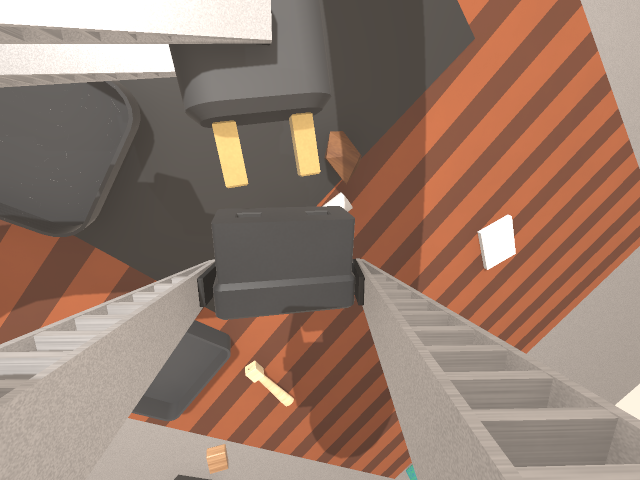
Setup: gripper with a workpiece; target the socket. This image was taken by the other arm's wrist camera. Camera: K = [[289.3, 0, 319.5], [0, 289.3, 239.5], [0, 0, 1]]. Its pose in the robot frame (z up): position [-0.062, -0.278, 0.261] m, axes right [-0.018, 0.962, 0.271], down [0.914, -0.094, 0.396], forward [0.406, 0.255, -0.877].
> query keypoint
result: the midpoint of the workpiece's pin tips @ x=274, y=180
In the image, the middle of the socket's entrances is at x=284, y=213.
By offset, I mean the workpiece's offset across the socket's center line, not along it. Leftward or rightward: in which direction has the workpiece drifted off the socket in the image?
Leftward
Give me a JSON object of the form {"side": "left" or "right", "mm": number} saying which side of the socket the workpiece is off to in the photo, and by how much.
{"side": "left", "mm": 2.8}
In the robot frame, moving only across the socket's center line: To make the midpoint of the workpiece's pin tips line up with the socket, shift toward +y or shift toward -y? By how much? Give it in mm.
+y, 2.9 mm
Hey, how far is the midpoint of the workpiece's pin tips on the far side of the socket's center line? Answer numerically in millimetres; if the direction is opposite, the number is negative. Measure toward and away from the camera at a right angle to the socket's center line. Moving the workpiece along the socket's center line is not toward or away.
-1.1
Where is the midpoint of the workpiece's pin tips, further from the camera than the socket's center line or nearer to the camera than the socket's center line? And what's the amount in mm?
nearer, 1.1 mm
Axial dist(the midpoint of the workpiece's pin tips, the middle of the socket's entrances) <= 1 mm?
no
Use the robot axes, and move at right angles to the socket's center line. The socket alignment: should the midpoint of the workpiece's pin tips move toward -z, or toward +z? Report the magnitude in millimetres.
-z, 0.7 mm
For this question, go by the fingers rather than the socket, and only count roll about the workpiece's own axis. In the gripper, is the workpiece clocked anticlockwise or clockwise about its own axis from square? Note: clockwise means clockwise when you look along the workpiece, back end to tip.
anticlockwise
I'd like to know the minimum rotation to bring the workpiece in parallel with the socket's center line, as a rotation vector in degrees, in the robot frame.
[1, 7, -8]
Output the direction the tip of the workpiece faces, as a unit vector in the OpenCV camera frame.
[0.14, 0.96, 0.26]
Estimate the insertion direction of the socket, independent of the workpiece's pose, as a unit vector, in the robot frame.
[1.00, -0.03, 0.07]
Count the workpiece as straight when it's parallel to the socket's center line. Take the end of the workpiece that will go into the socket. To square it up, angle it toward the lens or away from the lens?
Away from the lens
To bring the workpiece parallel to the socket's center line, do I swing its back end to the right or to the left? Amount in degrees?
right, 9°
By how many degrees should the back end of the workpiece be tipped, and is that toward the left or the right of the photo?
9°, toward the right.
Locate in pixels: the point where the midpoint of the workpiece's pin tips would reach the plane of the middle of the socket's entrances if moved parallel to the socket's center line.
x=275, y=214
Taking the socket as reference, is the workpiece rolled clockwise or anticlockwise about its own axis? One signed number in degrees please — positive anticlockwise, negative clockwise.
5
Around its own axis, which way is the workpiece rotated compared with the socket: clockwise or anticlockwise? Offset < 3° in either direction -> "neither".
anticlockwise
